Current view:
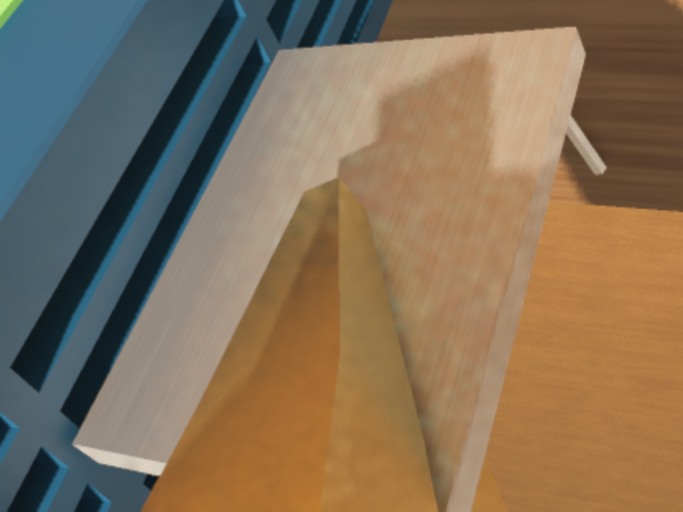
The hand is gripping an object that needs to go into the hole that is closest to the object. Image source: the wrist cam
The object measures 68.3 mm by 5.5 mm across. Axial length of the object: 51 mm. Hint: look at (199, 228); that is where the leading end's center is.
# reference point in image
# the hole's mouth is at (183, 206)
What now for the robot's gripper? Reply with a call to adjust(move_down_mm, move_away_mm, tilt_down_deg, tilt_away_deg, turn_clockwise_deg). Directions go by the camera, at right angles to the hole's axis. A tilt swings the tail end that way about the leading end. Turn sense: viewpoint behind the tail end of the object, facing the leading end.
adjust(-3.2, 0.4, 0, 5, 2)

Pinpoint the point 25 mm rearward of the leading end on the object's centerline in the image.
(345, 234)

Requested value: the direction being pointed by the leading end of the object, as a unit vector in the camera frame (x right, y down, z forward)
[-0.87, 0.02, 0.48]

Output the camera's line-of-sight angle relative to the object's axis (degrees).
49°

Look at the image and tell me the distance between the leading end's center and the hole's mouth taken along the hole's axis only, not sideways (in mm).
3.3 mm

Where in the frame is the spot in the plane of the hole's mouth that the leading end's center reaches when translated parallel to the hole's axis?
(181, 228)
